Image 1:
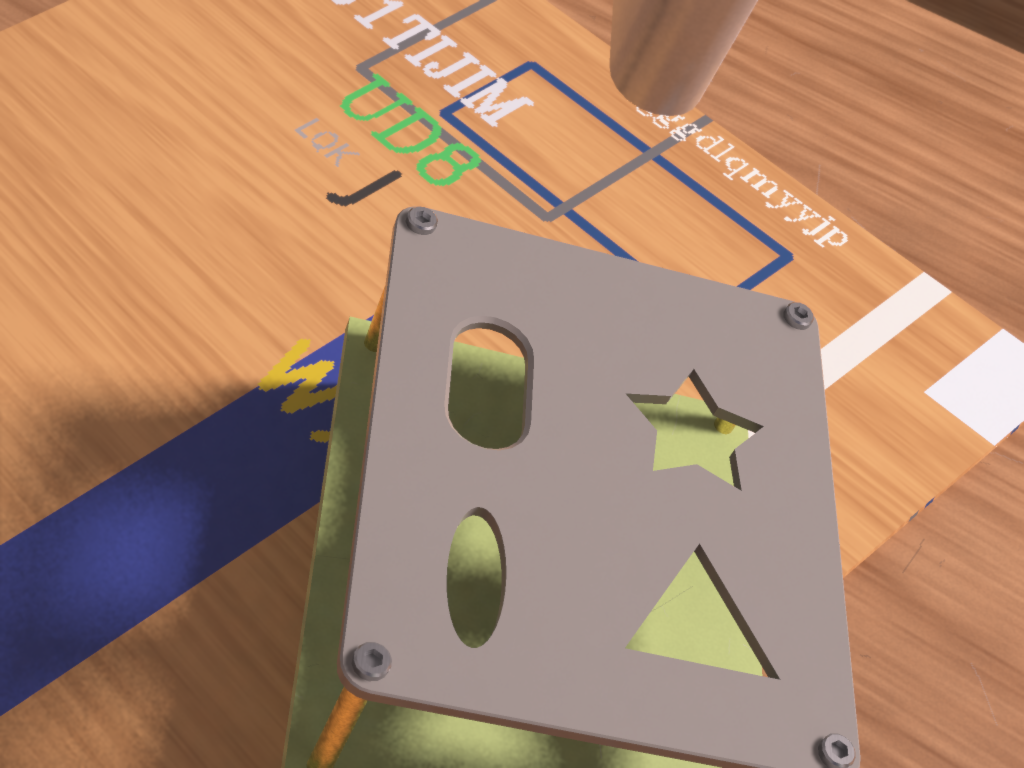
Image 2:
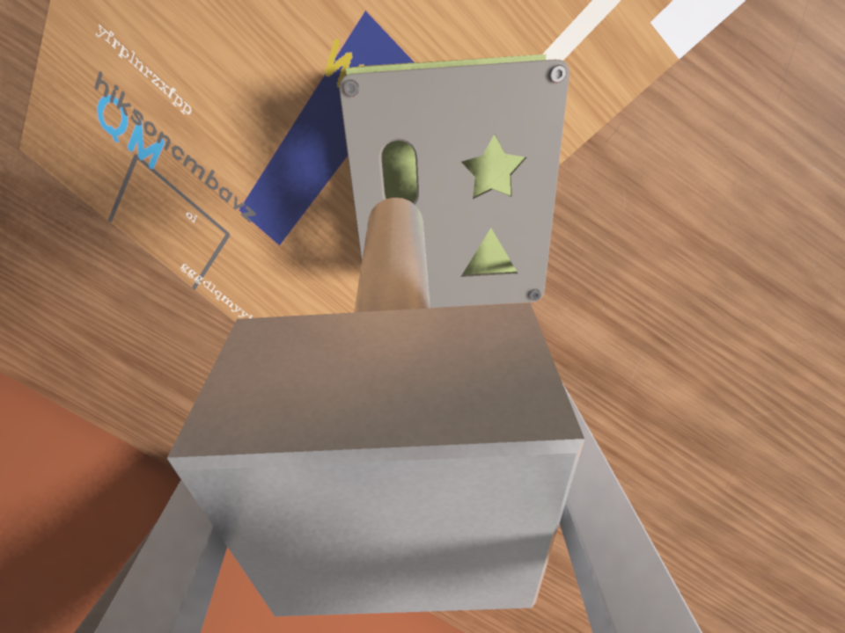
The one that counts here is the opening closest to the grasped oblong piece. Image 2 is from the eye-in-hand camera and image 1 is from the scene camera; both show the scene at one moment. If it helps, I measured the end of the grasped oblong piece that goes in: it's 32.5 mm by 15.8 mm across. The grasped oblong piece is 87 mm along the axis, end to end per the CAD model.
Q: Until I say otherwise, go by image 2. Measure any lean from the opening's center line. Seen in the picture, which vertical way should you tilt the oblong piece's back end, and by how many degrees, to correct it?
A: Up, 6°

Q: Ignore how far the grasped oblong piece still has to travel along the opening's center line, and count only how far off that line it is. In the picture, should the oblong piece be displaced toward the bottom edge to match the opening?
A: Yes
